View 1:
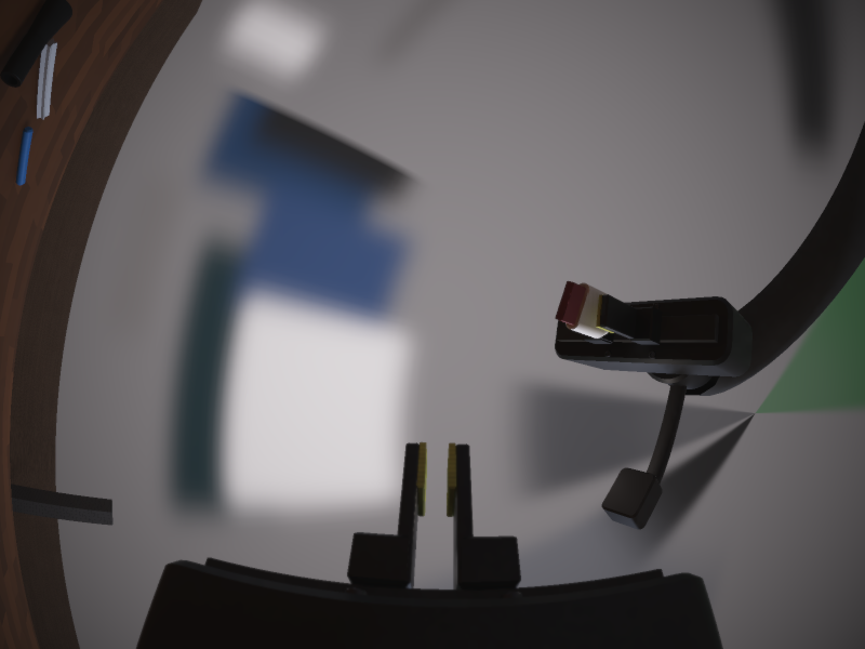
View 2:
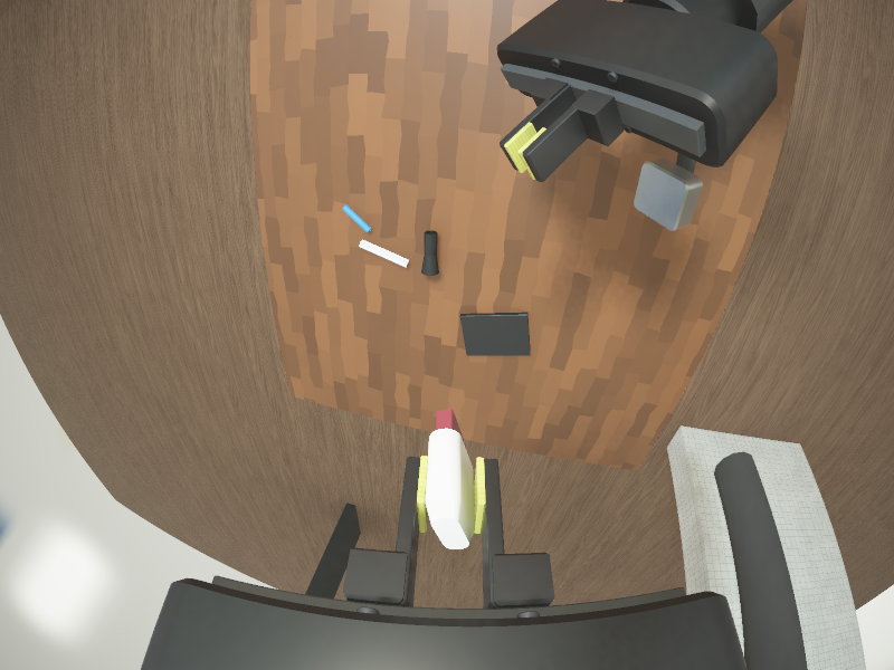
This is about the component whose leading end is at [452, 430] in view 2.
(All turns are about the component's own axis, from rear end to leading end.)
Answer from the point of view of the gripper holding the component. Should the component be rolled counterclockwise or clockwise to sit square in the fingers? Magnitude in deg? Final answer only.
Clockwise, 16°
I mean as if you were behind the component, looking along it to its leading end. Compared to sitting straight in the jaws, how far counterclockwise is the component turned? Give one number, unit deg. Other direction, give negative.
+16
